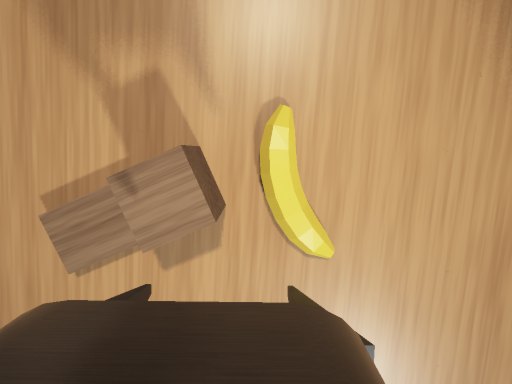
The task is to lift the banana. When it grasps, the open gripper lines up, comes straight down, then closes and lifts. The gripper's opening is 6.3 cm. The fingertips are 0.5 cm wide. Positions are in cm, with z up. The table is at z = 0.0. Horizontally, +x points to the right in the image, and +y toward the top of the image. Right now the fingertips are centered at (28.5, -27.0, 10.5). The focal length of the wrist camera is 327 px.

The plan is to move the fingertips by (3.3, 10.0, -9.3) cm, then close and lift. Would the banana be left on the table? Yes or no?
Yes

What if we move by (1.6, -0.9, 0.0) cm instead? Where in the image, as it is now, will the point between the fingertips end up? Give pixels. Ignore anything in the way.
(254, 307)

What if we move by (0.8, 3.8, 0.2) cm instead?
(236, 208)

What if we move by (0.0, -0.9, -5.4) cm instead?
(229, 266)

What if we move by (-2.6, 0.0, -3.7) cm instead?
(181, 262)
